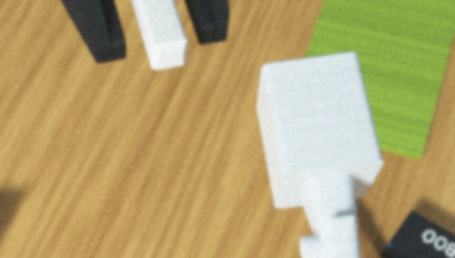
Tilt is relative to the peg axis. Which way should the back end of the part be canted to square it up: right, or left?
It should be canted right.
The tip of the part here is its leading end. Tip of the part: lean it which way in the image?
Left
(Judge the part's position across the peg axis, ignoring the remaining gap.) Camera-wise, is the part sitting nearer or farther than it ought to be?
farther
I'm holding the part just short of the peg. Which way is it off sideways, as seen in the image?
Right.
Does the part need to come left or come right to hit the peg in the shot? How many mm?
Left, 16 mm
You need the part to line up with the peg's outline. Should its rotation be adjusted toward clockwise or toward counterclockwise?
It should be adjusted toward clockwise.
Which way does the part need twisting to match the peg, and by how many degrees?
Clockwise, 6°
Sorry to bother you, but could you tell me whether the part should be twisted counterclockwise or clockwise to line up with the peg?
Clockwise
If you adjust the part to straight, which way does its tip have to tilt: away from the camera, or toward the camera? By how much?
Away from the camera, 6 degrees
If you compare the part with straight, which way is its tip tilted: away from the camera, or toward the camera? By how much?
Toward the camera, 6 degrees
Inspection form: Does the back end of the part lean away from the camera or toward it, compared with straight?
The back end leans 6° away from the camera.
